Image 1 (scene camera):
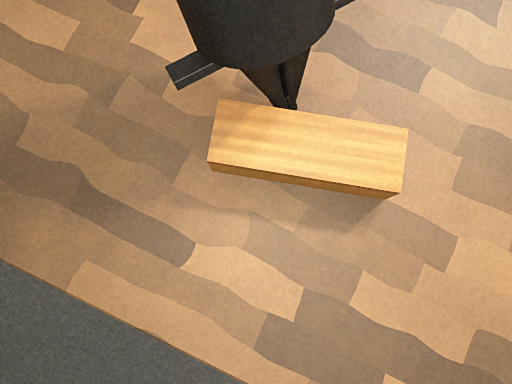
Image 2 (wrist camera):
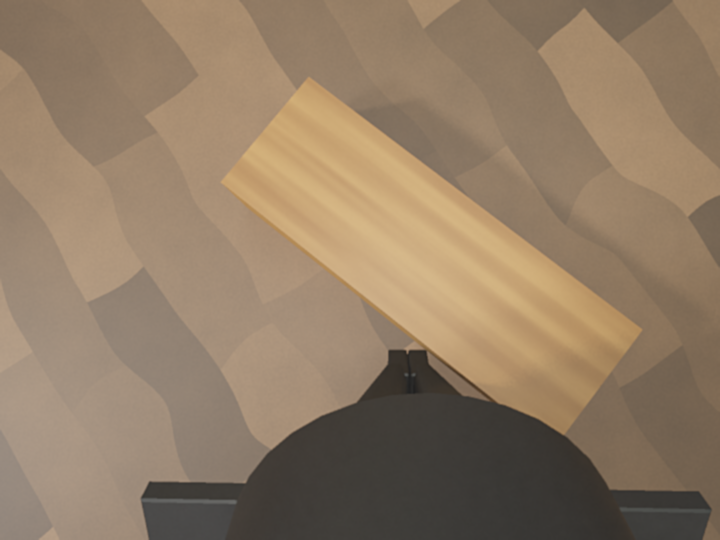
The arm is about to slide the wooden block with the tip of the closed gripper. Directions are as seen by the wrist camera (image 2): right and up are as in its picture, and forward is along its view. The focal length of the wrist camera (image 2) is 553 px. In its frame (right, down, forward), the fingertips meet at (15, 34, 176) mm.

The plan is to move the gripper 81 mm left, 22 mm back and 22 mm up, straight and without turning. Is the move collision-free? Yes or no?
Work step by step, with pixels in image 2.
Path of the gripper's tip: (406, 376) to (122, 312)
Height above the table: 9 mm to 36 mm
Nothing is in the way.
Answer: Yes
